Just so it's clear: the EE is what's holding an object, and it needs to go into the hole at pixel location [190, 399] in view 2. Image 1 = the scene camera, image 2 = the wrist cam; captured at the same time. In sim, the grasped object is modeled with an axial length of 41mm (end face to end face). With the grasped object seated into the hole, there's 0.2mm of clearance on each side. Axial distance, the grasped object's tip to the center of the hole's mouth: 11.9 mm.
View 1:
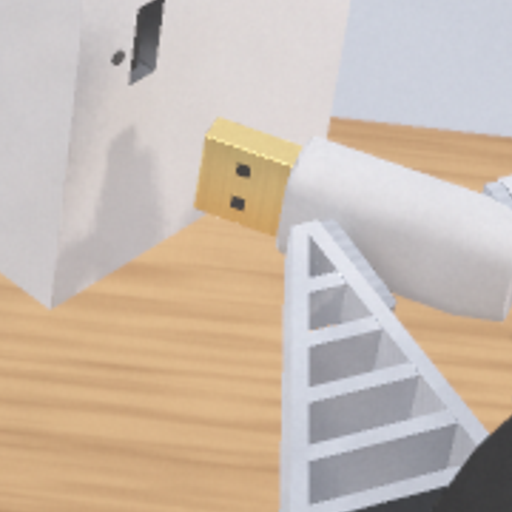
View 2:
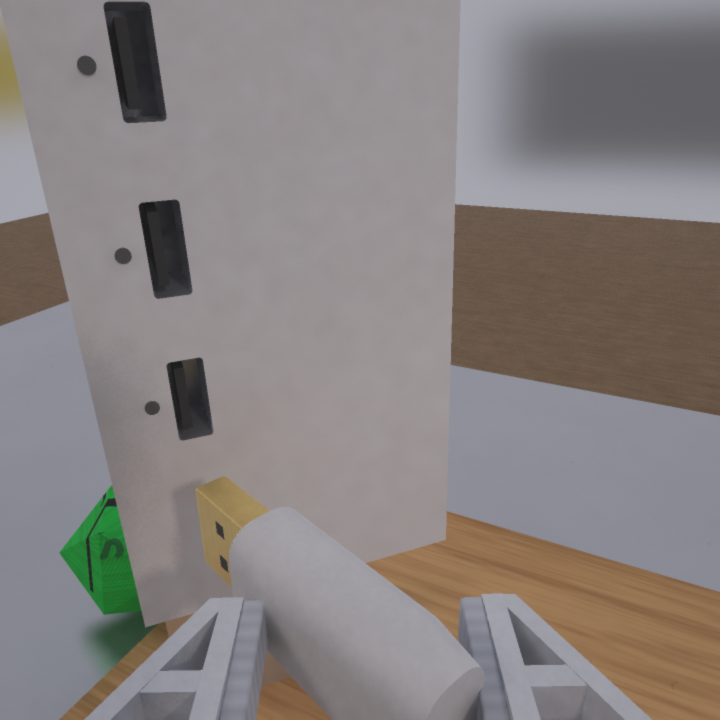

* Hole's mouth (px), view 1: [146, 40]
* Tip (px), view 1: [205, 162]
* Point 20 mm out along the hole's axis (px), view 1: [264, 120]
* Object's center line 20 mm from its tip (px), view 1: [354, 214]
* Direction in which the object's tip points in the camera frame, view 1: [-0.91, -0.33, 0.25]
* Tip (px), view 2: [214, 518]
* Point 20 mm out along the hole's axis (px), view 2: [212, 475]
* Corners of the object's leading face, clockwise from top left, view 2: [194, 487], [224, 473], [233, 546], [204, 561]
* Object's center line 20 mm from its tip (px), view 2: [306, 600]
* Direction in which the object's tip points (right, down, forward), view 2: [-0.67, -0.30, 0.68]
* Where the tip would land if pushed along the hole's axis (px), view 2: [201, 471]
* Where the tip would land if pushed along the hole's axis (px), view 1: [137, 114]
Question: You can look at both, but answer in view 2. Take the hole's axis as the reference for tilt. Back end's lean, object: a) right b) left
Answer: a
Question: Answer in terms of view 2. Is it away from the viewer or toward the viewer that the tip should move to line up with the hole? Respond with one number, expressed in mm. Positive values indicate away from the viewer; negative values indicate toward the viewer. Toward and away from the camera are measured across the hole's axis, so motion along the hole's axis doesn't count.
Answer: -12.0
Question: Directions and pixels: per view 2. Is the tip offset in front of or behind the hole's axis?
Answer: Behind
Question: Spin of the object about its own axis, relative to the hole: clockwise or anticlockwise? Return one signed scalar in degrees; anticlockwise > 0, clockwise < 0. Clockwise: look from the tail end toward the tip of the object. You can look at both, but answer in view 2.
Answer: -1
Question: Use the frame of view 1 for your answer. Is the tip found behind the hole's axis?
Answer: Yes
